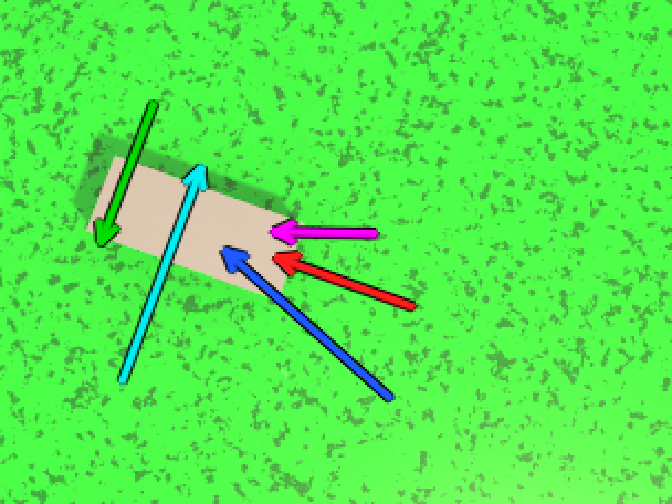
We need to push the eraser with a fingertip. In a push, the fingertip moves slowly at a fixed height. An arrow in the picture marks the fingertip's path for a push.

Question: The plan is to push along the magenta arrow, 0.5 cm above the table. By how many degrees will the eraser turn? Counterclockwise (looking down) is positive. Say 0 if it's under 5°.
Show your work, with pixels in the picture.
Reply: The push goes from [374, 233] to [275, 231].
In the picture, it goes mostly left.
The center of mass is at [197, 229].
The push's line passes through the center of mass.
Pushing left, through the center of mass, slides it with almost no turn.
Answer: 0
